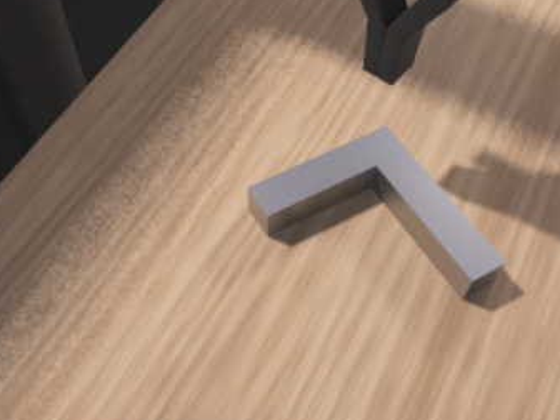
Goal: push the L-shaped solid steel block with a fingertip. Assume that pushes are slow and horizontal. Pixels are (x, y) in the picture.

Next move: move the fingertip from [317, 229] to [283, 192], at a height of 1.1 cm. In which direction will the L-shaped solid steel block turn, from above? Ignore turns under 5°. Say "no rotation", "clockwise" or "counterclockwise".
clockwise
